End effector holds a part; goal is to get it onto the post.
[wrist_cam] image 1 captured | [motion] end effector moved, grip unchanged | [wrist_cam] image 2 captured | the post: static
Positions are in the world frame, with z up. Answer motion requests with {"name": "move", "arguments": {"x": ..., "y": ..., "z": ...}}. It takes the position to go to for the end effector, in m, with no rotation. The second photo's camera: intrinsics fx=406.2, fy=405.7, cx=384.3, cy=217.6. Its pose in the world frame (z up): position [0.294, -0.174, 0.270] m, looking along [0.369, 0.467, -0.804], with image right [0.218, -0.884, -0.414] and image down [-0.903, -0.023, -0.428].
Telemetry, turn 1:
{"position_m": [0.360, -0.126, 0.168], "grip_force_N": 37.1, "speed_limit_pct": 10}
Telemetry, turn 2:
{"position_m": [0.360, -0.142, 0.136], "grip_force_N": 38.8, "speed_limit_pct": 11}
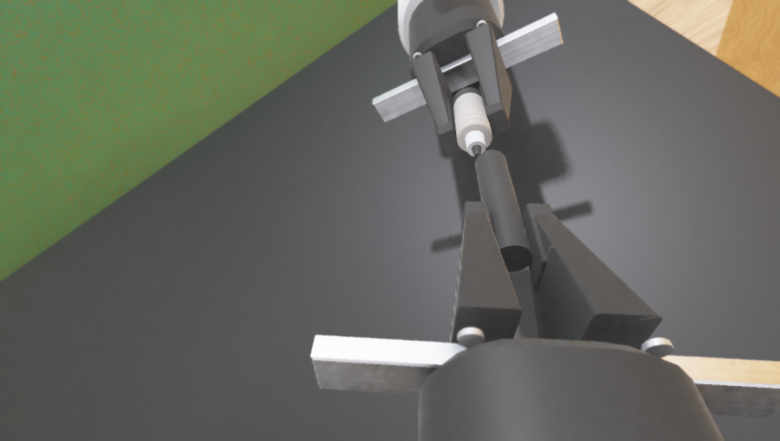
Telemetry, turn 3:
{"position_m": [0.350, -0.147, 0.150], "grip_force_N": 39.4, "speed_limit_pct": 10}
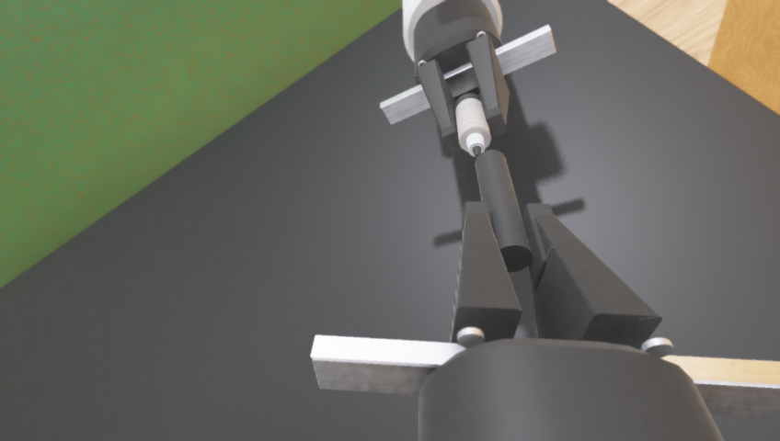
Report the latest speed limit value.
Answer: 10%
